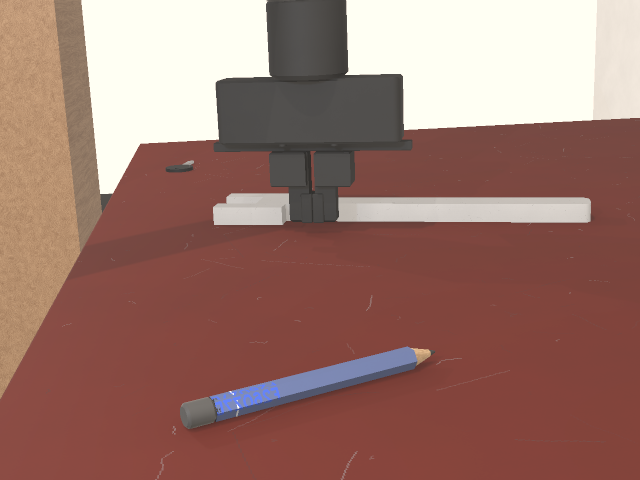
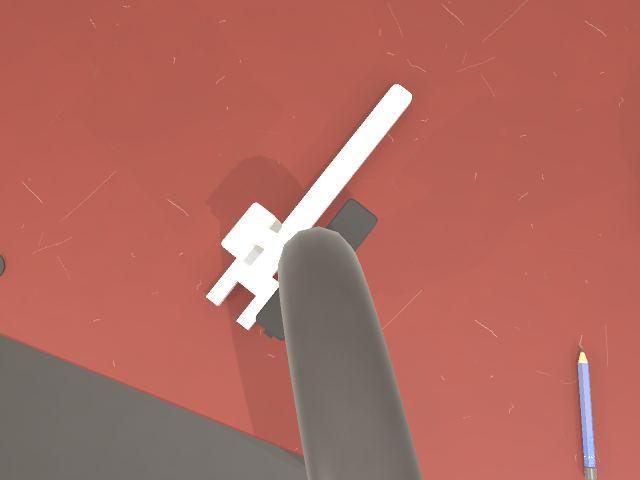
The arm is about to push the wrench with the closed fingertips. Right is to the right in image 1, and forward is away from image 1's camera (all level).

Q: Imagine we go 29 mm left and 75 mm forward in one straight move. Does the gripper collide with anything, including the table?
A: Yes
